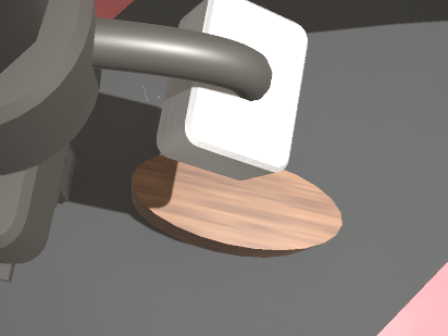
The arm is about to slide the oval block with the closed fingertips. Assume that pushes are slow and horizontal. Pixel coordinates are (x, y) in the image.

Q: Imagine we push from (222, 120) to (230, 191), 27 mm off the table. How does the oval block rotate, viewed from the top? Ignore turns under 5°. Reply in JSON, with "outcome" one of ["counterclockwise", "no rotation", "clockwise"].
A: {"outcome": "no rotation"}
